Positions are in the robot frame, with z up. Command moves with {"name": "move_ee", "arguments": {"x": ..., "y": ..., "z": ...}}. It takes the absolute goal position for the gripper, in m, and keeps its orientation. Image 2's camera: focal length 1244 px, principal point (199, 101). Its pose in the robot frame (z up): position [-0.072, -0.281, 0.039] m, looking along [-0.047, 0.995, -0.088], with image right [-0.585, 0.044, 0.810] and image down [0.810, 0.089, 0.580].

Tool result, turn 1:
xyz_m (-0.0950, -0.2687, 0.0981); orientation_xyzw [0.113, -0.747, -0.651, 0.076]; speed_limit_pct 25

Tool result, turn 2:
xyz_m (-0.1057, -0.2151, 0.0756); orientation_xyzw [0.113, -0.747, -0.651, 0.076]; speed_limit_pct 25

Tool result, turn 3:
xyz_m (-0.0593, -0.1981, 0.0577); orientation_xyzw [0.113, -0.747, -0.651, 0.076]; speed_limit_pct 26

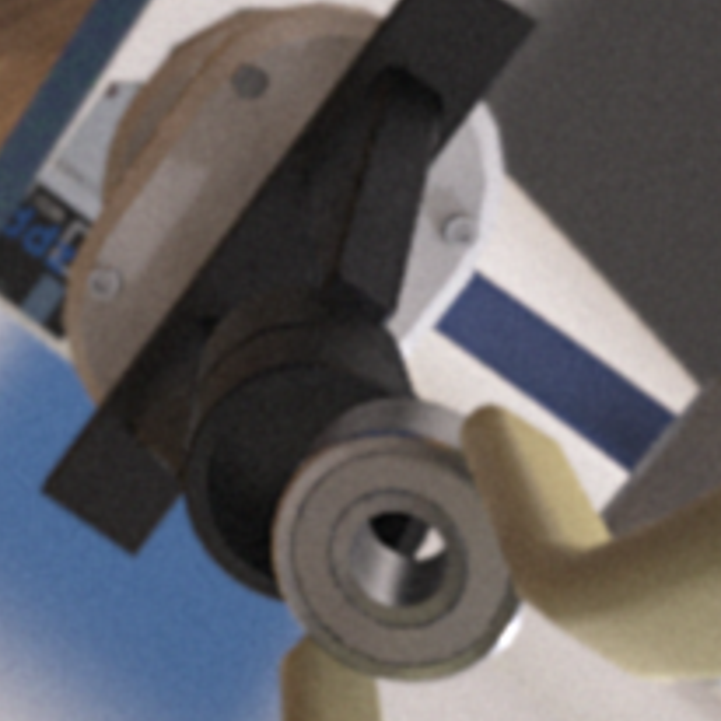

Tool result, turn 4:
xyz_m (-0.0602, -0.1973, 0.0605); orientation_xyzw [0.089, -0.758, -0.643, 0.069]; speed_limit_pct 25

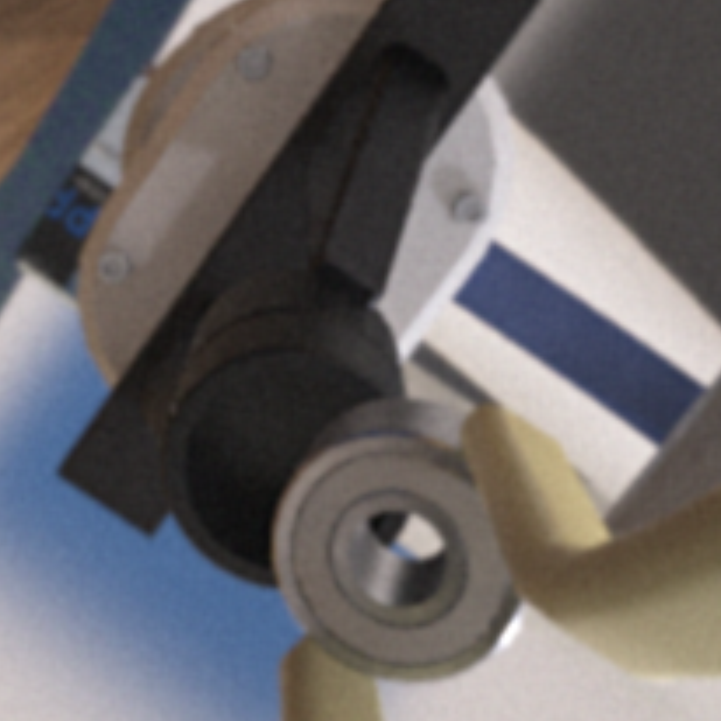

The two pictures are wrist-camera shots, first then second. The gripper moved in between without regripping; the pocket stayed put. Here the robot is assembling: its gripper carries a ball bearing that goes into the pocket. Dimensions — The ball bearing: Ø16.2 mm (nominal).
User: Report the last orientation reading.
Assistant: [0.089, -0.758, -0.643, 0.069]
